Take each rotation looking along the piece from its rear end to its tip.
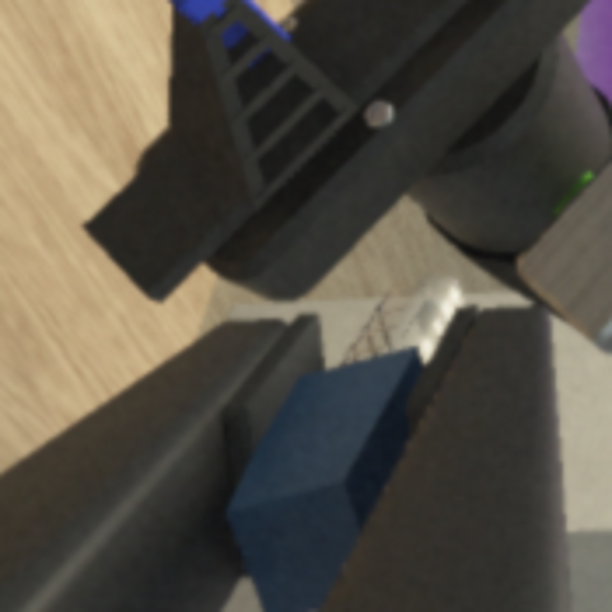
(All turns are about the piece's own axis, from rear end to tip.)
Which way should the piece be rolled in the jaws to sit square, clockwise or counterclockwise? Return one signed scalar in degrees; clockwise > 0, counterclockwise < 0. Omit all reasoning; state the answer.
12.7
